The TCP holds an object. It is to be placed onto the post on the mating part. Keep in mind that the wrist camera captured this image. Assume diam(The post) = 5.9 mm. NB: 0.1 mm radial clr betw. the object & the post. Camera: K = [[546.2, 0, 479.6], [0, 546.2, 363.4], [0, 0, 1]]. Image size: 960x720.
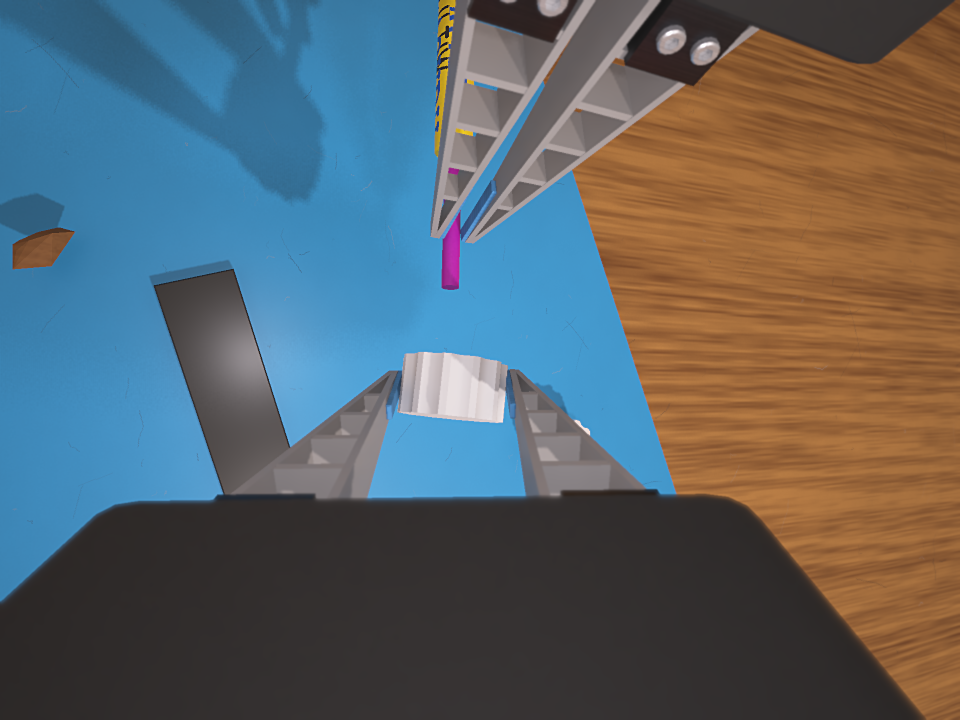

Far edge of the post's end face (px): (450, 289)
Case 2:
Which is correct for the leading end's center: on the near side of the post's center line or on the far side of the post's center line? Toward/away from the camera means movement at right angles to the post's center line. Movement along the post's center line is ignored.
Near side
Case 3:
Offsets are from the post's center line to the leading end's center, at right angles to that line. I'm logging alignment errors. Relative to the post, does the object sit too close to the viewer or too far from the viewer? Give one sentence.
It sits too close to the viewer.
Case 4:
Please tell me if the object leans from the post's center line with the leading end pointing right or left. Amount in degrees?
Right, 5°
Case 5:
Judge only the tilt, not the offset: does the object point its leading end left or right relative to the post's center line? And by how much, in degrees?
Right, 5°
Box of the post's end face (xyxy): [441, 285, 459, 289]
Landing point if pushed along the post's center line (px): (457, 285)
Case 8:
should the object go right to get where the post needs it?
no
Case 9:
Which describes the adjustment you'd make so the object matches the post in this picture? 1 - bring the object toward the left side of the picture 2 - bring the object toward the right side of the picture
1
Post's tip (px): (450, 287)
